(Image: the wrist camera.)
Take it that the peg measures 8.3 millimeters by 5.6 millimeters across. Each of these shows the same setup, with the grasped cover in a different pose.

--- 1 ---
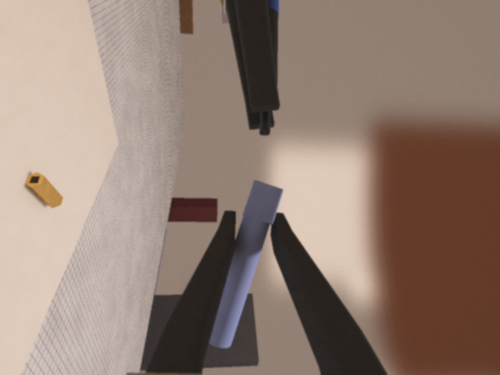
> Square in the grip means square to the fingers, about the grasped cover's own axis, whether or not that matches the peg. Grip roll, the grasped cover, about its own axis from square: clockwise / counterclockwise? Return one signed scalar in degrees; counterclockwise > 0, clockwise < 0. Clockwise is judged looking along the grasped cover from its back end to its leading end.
1
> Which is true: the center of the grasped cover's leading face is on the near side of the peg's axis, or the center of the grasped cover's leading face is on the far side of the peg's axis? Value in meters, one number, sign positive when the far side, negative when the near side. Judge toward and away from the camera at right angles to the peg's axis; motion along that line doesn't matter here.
-0.0005
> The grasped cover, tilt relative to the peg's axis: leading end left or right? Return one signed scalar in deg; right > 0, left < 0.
17
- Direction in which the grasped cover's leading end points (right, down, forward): [0.32, -0.94, 0.11]

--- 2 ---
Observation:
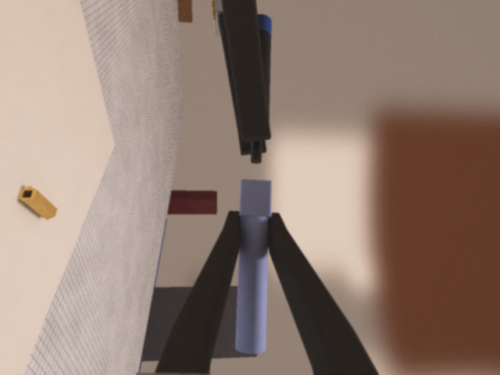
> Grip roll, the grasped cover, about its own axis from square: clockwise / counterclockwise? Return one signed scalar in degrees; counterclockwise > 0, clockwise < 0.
0
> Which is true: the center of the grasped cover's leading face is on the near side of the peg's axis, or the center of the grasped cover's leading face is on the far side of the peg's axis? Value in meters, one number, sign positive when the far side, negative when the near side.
0.0000
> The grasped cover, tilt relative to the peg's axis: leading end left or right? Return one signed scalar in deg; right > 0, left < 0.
0
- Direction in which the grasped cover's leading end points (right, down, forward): [0.03, -0.98, 0.21]

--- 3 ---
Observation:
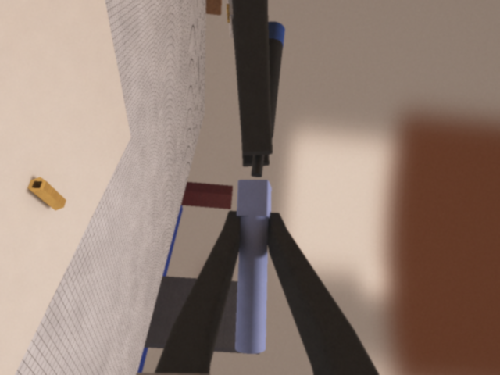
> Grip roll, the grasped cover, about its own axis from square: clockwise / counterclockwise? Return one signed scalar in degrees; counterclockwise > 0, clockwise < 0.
12
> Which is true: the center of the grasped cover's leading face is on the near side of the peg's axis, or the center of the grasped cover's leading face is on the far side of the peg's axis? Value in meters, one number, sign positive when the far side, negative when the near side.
0.0038
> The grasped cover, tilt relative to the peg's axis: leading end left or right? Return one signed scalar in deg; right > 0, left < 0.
-5
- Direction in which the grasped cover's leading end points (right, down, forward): [0.03, -0.98, 0.21]
